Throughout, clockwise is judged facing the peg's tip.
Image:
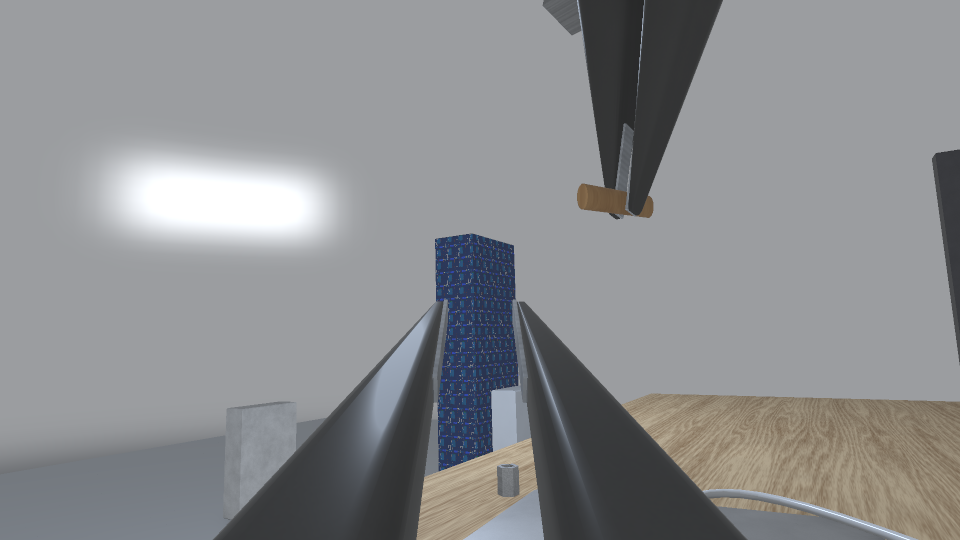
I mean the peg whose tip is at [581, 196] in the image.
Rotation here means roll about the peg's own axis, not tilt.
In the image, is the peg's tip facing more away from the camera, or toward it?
toward
